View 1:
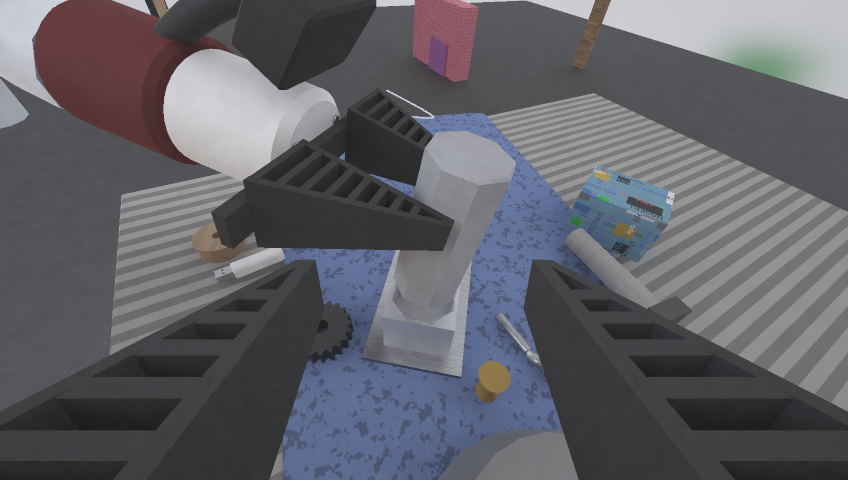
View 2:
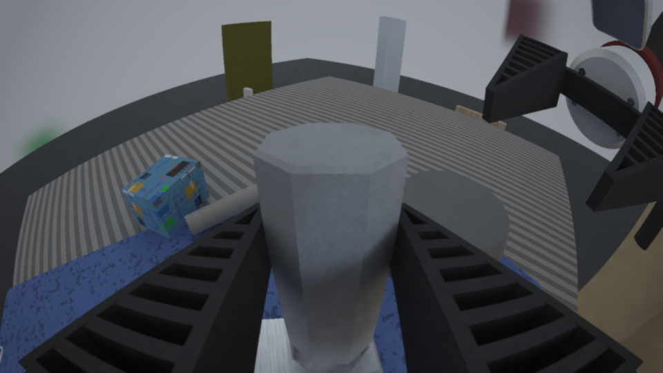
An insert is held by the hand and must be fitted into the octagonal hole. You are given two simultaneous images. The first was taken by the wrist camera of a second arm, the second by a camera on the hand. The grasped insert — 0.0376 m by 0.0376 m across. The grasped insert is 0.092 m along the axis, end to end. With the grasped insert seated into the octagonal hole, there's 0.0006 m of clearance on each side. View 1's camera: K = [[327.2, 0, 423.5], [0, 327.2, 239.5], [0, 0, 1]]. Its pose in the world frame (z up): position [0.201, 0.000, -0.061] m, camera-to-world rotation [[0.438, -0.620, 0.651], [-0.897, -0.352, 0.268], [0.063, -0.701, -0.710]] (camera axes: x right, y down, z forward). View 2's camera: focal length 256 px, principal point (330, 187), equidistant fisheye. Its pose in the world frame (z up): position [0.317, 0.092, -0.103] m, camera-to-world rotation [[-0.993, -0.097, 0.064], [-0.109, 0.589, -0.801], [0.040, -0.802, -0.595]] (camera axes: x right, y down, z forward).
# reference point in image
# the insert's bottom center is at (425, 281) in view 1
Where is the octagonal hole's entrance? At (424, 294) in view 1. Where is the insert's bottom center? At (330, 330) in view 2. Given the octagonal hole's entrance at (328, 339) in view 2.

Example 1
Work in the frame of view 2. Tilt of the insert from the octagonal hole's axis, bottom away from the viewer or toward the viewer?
toward

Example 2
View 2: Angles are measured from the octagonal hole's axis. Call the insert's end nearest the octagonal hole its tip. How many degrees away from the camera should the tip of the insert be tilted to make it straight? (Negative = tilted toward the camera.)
8°

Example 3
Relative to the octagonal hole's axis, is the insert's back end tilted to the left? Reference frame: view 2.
yes

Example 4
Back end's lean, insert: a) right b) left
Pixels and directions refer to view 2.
b

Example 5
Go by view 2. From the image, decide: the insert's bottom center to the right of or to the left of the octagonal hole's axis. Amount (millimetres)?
1 mm right

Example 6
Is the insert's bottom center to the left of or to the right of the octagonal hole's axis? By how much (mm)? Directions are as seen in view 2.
1 mm right
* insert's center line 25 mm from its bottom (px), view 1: (435, 255)
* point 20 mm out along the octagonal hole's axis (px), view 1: (426, 275)
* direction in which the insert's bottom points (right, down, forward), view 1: [-0.21, 0.68, 0.70]
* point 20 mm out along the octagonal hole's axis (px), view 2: (330, 325)
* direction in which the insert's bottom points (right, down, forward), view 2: [0.00, 0.88, 0.47]
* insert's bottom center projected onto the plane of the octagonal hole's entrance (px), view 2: (329, 339)
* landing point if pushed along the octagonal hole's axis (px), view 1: (424, 294)

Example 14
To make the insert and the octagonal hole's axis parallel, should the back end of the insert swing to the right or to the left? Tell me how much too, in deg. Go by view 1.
9 deg left

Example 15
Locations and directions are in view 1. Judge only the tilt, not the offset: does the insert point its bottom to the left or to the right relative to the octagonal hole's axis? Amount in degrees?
9 deg left
